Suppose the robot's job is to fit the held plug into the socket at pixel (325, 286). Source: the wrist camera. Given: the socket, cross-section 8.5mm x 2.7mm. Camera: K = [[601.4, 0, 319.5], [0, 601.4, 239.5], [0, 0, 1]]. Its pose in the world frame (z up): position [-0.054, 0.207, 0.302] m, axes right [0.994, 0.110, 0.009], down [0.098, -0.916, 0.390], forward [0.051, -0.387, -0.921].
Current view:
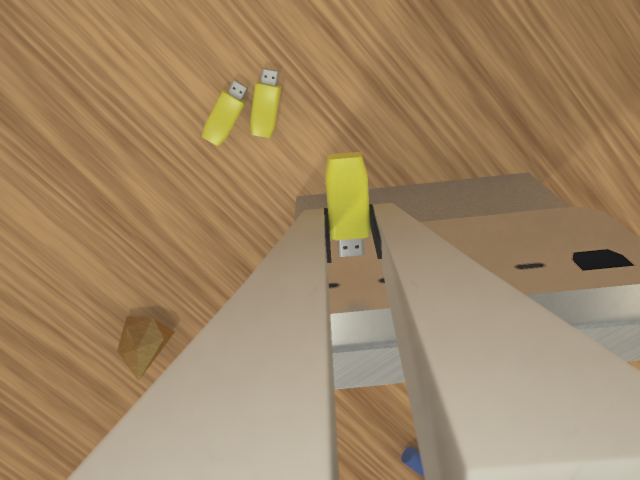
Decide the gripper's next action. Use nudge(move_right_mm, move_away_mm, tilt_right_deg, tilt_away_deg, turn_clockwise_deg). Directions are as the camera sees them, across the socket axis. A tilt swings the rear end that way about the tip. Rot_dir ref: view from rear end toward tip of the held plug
nudge(-9.4, -0.2, -1, 0, 0)
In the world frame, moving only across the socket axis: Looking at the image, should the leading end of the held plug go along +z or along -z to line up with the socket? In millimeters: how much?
0 mm
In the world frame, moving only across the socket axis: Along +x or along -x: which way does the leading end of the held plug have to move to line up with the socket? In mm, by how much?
-x, 9 mm
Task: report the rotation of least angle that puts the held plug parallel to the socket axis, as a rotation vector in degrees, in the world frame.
[0, 0, 1]
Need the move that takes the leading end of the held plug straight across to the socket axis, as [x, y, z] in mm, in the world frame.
[-9.2, -2.0, 0.3]
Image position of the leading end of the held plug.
x=351, y=255
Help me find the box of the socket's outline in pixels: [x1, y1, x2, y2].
[312, 283, 338, 289]
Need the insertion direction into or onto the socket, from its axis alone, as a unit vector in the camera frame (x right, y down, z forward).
[0.11, 0.92, 0.39]
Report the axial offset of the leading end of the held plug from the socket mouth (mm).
10 mm
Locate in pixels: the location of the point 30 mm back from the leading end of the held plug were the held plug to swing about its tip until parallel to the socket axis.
x=342, y=163
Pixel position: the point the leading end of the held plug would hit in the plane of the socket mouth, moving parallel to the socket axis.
x=354, y=283
